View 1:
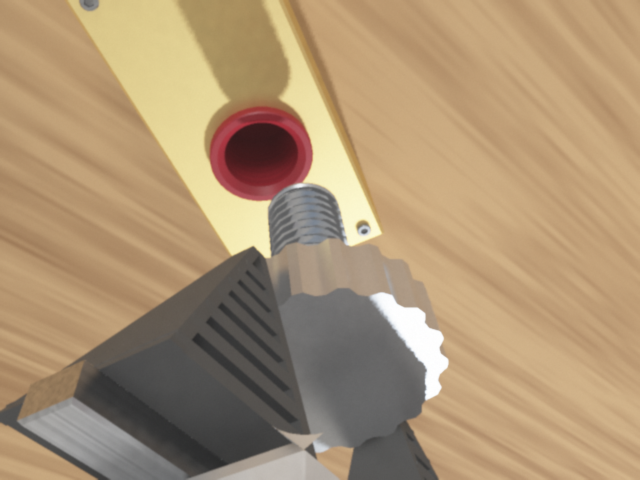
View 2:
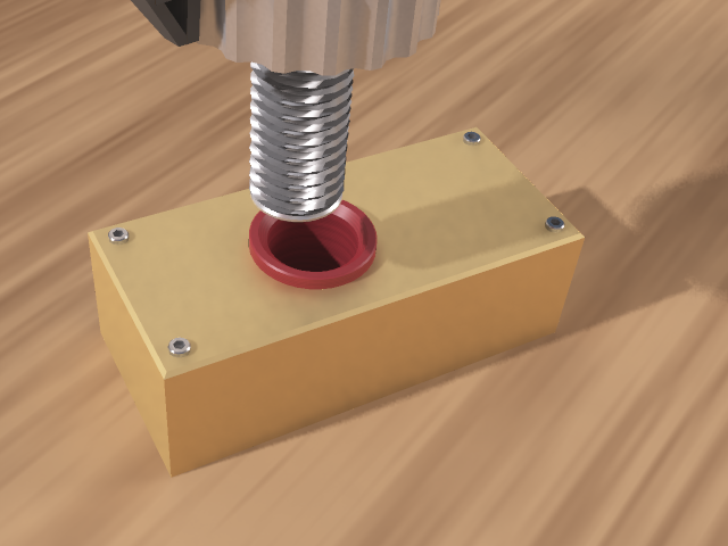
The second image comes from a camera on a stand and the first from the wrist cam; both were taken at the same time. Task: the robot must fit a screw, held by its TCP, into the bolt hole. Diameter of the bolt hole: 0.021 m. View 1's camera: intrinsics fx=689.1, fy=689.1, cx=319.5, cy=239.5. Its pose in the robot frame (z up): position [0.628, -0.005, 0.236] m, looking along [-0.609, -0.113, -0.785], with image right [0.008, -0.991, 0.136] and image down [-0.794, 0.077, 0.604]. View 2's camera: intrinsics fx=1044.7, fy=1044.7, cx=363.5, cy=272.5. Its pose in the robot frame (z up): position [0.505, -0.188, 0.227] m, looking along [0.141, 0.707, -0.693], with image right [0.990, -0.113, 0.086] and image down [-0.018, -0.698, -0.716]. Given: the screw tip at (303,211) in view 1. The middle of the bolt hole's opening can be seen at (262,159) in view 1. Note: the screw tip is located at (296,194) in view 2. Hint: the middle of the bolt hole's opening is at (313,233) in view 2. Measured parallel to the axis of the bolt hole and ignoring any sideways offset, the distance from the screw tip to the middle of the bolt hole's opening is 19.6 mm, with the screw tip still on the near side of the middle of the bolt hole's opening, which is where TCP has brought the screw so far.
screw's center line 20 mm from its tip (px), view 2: (300,113)
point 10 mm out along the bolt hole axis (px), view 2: (315,200)
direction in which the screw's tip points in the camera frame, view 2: [-0.08, 0.74, 0.67]
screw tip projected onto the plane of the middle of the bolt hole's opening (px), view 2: (292,262)
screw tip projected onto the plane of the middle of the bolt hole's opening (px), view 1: (295,173)
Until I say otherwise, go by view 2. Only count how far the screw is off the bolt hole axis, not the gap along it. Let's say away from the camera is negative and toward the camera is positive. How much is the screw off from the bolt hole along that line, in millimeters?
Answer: +10 mm
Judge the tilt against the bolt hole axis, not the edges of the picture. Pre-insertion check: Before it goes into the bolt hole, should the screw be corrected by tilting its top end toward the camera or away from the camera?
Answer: Its top end should be tilted 1.7° toward the camera.
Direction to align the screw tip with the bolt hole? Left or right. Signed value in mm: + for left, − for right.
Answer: -4
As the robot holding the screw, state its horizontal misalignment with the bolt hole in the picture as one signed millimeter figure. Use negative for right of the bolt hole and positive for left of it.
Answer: +4 mm
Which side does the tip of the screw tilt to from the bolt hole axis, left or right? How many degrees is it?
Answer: 0.1° right
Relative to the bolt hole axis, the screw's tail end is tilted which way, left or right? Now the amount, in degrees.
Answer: 0.1° left
